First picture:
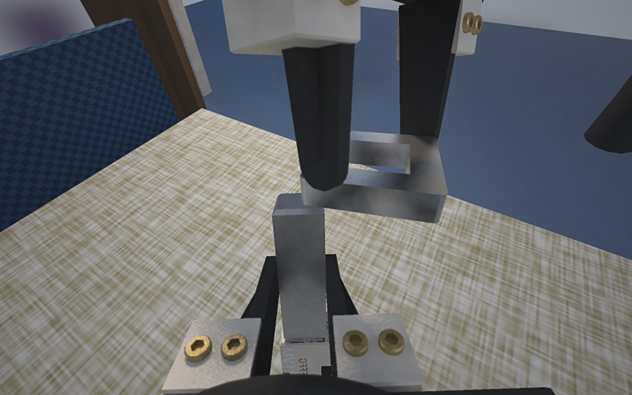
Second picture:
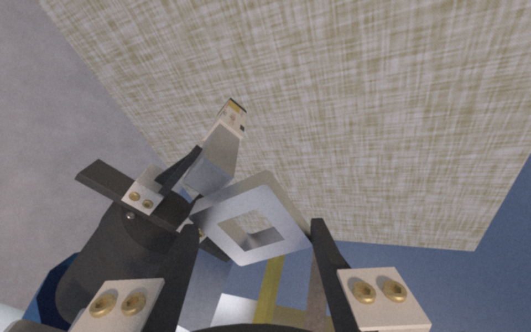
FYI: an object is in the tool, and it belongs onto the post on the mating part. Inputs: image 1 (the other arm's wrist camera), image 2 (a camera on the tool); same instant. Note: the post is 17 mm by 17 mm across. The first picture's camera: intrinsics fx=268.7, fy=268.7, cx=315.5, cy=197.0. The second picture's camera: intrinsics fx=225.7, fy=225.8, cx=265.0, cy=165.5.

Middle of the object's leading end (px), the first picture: [372, 180]
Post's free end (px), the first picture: [299, 200]
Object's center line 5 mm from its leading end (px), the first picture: [374, 167]
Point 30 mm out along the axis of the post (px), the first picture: [294, 109]
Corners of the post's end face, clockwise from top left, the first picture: [281, 193], [318, 192], [320, 208], [276, 209]
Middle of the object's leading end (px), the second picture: [254, 215]
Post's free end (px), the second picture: [207, 181]
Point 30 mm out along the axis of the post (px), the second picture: [191, 226]
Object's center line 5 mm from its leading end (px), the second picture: [252, 223]
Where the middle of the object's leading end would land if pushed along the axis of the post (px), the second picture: [253, 207]
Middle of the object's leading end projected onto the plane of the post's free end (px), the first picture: [372, 195]
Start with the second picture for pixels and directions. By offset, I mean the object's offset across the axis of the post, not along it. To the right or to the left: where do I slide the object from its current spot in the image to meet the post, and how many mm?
To the left, 23.5 mm
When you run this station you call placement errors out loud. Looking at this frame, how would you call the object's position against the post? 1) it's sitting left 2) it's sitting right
2
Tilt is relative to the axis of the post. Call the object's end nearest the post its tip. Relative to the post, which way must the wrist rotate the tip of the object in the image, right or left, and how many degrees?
Left, 6 degrees
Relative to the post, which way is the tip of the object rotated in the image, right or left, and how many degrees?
Right, 6 degrees
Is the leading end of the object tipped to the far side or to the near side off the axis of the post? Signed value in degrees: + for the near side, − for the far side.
10
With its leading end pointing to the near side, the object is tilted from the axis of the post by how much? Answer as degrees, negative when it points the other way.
10
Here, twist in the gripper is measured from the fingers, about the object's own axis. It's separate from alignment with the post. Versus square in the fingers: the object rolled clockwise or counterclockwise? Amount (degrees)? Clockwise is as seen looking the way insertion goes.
Counterclockwise, 30 deg
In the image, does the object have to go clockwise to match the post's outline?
No.
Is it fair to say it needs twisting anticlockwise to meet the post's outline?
Yes
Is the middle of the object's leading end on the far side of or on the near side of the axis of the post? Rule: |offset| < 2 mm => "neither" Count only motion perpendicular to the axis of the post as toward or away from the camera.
Far side
